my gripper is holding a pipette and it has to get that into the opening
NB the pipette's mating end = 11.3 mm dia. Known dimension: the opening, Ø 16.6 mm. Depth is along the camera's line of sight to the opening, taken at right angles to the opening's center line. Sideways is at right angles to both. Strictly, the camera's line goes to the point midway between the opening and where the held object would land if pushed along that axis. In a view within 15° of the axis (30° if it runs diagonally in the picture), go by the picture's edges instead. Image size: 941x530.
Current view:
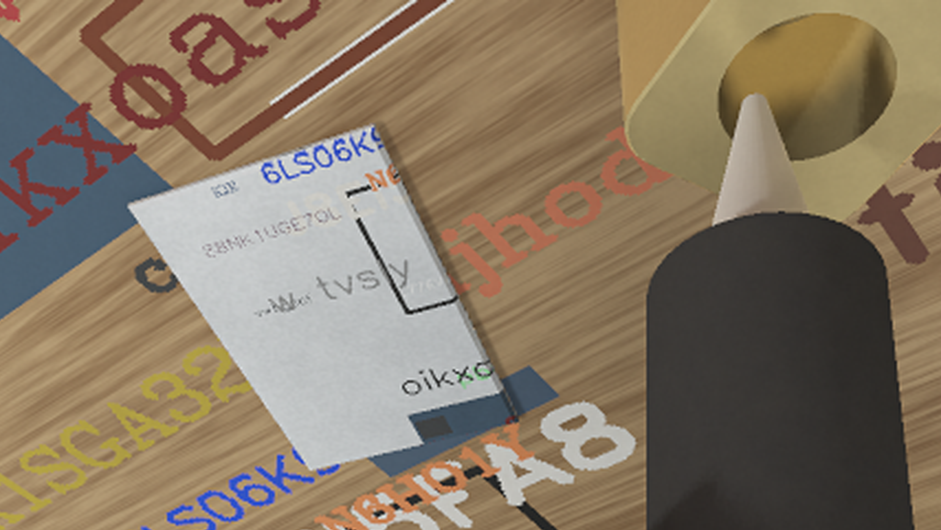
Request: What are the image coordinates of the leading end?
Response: (754, 103)

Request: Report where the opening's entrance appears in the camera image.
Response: (805, 90)

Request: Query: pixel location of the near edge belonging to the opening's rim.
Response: (794, 17)

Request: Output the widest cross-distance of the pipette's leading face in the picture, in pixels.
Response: 25 px

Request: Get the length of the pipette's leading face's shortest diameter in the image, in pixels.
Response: 18 px

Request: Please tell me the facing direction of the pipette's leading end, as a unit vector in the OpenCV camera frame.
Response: [0.11, -0.87, 0.49]

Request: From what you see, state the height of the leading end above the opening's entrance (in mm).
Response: 3.2 mm

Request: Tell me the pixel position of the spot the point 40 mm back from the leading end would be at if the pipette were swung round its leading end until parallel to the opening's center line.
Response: (802, 419)

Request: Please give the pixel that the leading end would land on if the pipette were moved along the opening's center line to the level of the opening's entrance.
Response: (751, 82)

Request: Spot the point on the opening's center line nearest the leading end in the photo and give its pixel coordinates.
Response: (809, 111)

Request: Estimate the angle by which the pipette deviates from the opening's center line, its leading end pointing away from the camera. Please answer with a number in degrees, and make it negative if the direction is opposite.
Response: -4

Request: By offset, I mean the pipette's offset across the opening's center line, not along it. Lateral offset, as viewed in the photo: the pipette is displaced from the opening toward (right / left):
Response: Left

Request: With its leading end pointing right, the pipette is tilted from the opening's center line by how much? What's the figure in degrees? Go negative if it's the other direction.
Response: 4

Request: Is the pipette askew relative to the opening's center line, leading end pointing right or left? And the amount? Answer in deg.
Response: Right, 4°

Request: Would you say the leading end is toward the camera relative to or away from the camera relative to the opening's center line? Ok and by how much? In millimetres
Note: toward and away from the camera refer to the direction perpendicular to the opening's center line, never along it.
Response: Toward, 2.6 mm

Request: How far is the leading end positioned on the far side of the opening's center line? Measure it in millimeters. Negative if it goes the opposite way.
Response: -2.6
